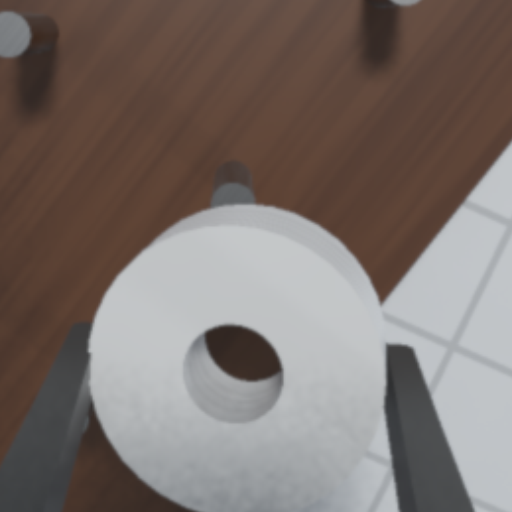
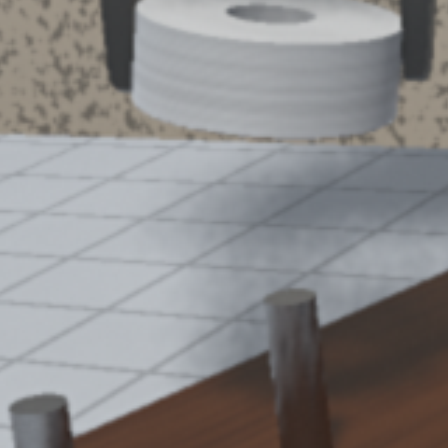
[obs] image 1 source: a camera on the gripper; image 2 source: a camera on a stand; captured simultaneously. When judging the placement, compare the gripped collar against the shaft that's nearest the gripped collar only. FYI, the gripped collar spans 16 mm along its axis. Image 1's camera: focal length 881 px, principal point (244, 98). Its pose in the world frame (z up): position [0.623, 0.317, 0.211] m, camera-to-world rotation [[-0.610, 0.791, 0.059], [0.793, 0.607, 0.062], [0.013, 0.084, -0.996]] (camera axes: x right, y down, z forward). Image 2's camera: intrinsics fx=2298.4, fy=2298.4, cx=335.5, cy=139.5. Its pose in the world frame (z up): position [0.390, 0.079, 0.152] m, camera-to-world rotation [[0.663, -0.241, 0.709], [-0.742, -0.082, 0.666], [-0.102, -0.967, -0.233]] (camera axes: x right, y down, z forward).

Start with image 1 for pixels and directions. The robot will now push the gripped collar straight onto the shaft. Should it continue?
Not yet. Swing the gripped collar's rear end 10° right, pivoting on its leading end. Shift the gripped collar 2.7 mm left and 16.6 mm toward the top of the picture. Then guide it straight on.
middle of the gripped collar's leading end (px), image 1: (249, 337)
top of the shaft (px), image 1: (233, 204)
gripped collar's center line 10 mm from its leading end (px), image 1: (239, 359)
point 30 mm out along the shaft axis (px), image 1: (233, 241)
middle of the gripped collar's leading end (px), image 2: (264, 105)
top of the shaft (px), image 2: (289, 296)
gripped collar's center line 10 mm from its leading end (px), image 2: (268, 48)
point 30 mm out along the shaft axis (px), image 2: (270, 123)
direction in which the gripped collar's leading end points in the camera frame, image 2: [-0.07, 0.97, 0.25]
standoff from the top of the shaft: 29.4 mm
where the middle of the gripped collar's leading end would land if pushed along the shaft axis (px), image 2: (283, 268)
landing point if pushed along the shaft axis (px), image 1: (246, 285)
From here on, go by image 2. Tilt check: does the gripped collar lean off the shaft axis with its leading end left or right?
left
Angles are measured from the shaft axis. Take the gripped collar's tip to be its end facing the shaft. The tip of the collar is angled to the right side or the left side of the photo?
It is angled to the left side.
